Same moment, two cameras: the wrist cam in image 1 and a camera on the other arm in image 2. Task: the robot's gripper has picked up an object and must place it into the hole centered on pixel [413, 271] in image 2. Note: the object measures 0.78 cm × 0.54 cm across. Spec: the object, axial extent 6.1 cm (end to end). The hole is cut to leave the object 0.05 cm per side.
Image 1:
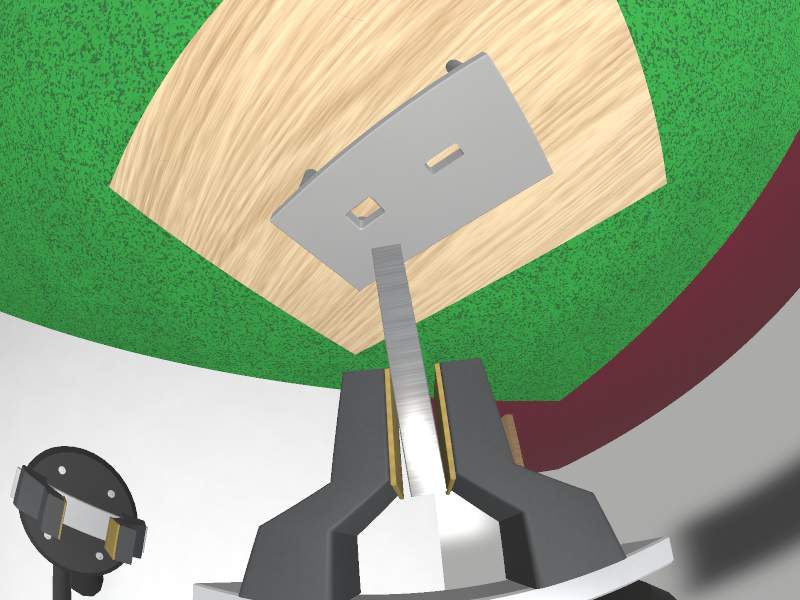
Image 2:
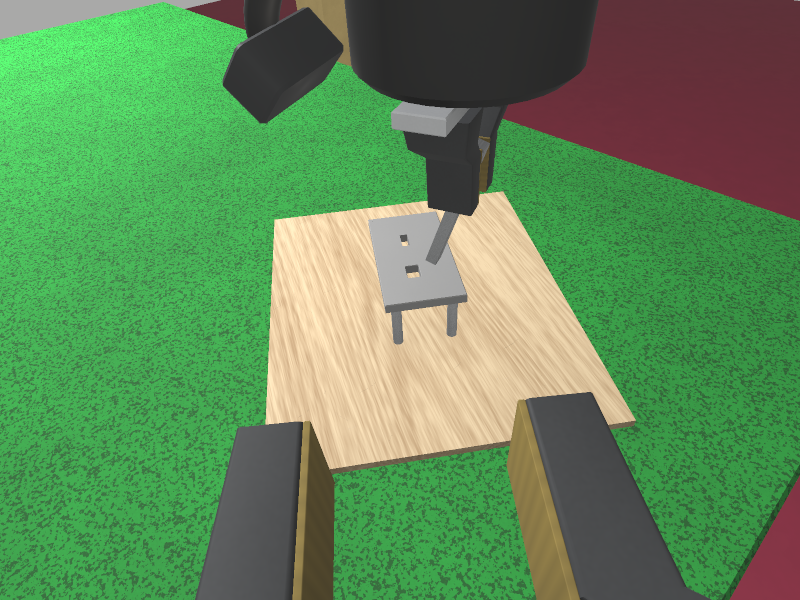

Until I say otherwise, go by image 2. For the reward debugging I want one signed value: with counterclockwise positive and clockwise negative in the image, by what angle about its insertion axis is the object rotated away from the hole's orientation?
-33.1°
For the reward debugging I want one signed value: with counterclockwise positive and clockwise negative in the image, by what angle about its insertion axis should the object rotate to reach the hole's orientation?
33.1°
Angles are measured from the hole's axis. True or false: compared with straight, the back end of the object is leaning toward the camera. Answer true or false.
true
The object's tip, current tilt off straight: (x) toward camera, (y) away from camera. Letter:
y
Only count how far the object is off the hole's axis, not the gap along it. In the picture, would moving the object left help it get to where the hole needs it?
Yes
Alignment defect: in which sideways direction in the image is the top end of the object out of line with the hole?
Right
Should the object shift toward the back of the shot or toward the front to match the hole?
Toward the front
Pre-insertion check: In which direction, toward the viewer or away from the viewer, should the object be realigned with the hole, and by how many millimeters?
Toward the viewer, 0.9 mm
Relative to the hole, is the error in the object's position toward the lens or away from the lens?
Away from the lens
